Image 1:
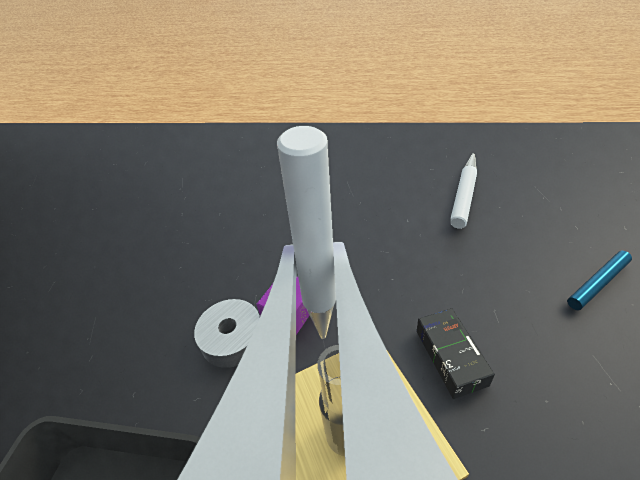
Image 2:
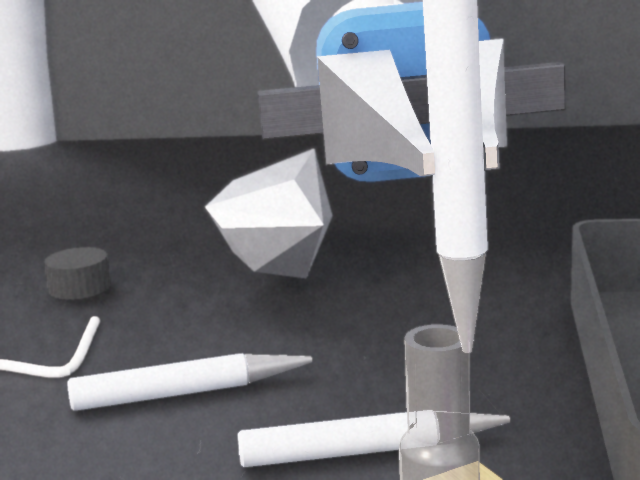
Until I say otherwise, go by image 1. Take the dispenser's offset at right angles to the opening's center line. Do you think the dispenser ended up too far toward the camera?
No
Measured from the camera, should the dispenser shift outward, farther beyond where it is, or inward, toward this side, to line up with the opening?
Inward
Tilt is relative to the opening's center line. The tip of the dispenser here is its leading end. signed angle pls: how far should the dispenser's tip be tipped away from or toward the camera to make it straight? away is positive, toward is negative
-2°
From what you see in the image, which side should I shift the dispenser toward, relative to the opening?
The right
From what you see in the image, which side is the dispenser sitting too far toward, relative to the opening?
The left
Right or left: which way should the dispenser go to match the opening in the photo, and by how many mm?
Right, 5 mm
